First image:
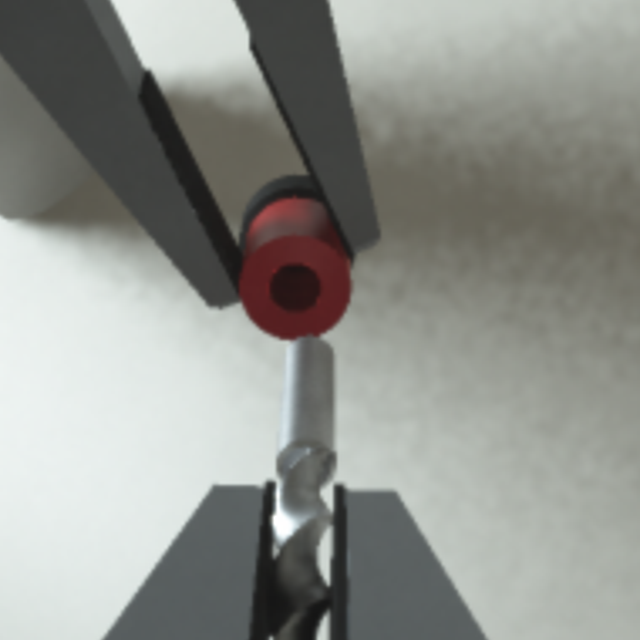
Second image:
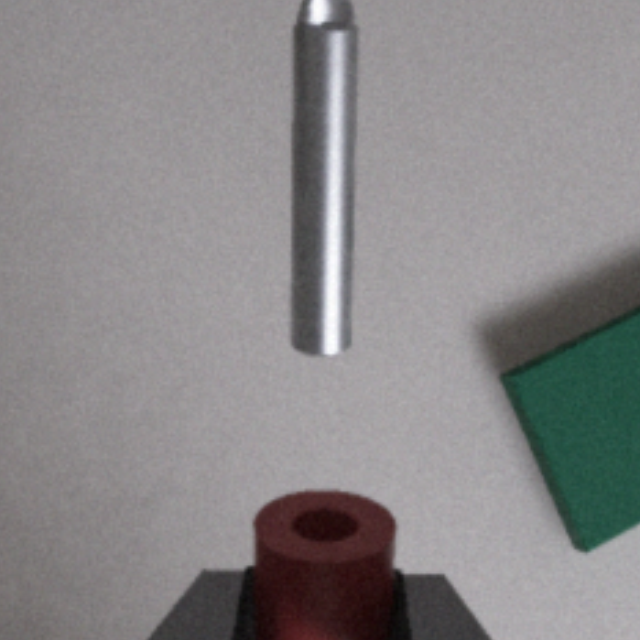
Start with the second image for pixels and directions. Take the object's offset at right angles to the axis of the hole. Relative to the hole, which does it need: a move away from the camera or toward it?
toward
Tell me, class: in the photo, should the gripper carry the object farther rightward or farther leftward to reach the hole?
It should carry it farther rightward.
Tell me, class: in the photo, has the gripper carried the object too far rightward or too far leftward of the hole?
It has carried it too far leftward.
